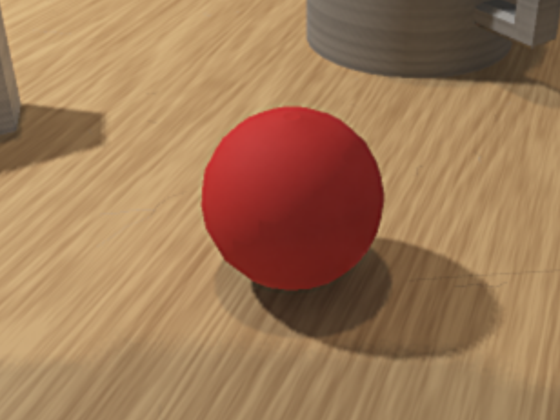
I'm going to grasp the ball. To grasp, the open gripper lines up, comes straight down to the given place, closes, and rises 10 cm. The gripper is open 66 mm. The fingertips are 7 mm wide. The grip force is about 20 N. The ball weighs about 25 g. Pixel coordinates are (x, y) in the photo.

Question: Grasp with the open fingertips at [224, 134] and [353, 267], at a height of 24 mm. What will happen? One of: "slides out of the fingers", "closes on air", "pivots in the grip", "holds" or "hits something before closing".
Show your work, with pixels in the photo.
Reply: Way in: clear.
The fingers overlap it by 19 mm from their tips.
Width at the pads: 42 mm
Once gripped, the pads press on it about 10° from head-on.
Weight: about 25 g
Center of mass: [292, 198], 3 mm horizontally from the middle of where it's gripped
The pads can hold that.
Answer: holds
